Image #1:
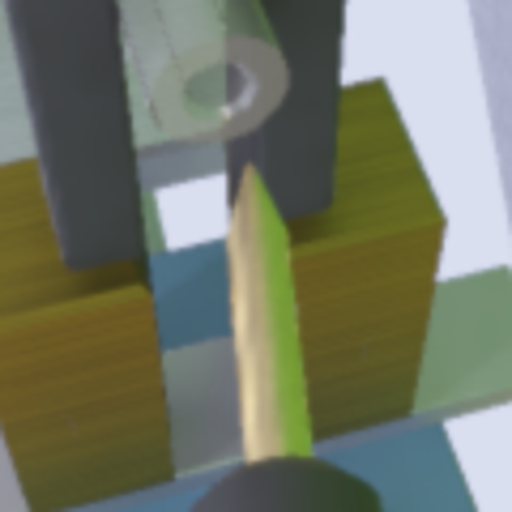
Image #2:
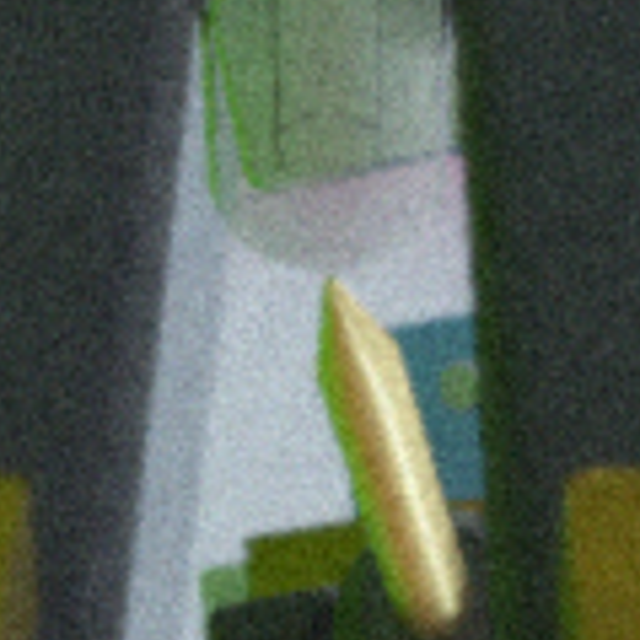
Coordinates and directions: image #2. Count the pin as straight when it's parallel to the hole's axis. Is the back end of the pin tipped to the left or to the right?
right

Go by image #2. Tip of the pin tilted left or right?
Left
